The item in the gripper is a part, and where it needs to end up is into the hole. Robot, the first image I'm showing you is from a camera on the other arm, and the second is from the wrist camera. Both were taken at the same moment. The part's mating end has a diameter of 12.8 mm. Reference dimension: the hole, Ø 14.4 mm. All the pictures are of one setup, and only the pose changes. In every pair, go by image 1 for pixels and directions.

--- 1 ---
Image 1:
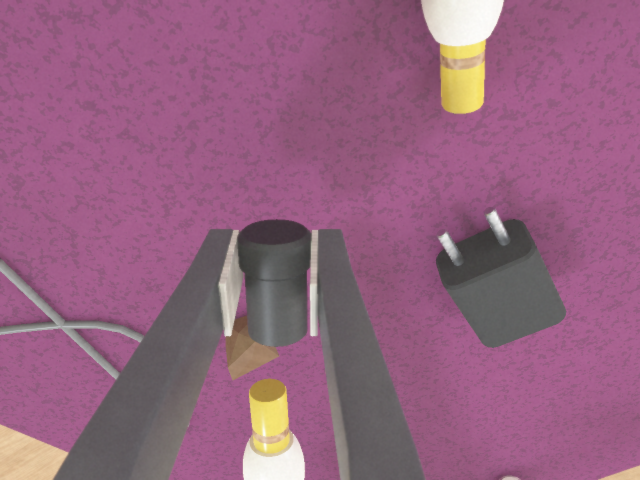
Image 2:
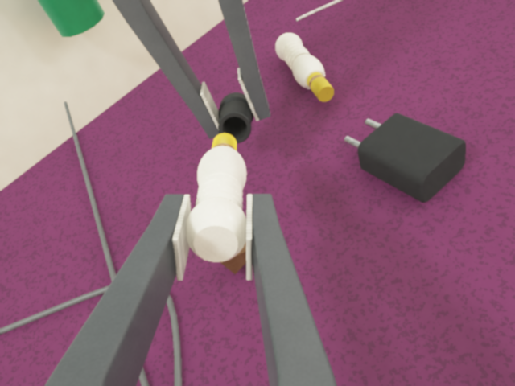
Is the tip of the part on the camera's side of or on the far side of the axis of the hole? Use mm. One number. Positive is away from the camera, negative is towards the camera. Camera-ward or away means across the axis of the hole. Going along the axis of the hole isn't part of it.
-1.2
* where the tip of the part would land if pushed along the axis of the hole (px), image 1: (264, 333)
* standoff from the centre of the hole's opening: 23.0 mm

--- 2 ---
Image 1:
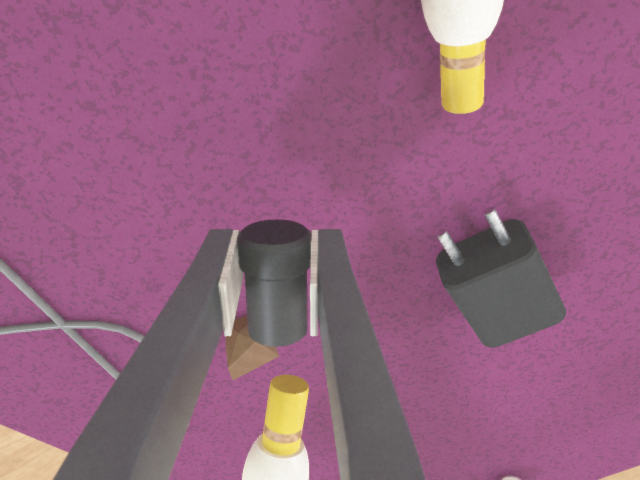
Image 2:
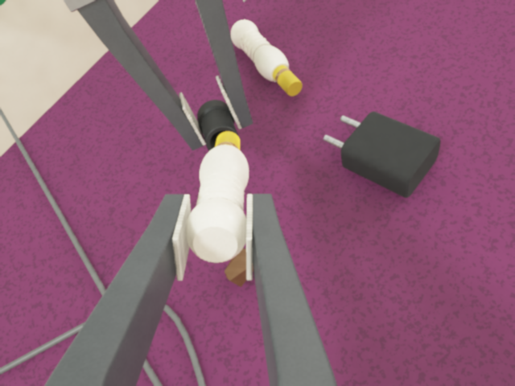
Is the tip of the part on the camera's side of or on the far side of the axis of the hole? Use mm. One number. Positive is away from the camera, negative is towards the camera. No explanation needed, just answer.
-7.7
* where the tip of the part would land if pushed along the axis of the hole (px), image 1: (288, 343)
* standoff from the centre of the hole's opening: 15.8 mm
